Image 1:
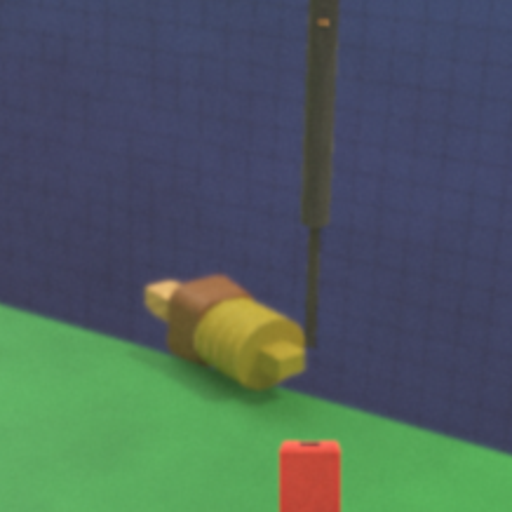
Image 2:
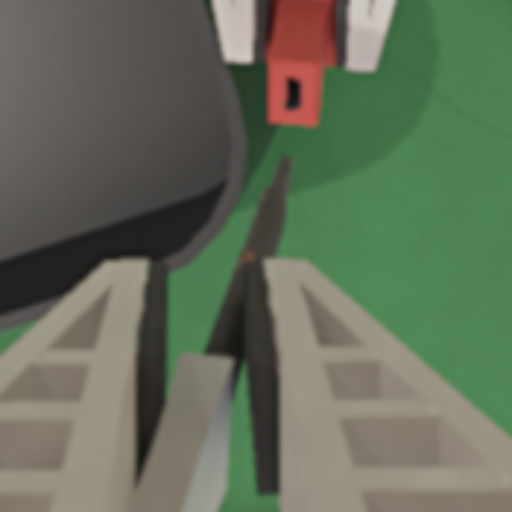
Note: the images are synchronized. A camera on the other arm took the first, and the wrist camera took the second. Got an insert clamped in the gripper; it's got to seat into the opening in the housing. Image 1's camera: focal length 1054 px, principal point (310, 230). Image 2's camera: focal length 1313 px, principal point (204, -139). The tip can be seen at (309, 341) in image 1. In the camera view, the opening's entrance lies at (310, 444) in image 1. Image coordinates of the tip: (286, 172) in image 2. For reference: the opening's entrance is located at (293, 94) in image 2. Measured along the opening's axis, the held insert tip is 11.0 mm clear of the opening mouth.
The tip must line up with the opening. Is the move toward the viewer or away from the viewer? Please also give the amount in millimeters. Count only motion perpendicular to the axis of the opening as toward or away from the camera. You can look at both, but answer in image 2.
toward, 3.2 mm

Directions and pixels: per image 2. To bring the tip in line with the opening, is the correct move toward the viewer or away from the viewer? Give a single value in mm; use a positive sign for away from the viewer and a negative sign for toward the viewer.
-3.2

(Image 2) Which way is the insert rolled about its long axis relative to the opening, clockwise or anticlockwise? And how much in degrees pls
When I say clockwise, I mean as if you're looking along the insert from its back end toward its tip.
0 deg

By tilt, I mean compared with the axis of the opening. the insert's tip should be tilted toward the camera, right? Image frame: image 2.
yes
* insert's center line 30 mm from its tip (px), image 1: (321, 70)
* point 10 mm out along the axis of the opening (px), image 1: (310, 350)
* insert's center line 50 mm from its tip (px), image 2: (219, 373)
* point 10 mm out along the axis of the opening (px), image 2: (287, 145)
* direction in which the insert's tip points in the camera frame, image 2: [0.17, -0.10, 0.98]
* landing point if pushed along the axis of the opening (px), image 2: (293, 115)
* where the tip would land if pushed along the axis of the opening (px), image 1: (309, 442)

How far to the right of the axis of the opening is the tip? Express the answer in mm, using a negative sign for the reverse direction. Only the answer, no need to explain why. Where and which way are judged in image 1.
0.0

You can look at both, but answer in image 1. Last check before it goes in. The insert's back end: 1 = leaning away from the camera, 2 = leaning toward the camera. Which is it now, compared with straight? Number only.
2

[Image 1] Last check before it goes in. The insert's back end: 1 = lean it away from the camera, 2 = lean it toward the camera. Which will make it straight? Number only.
1
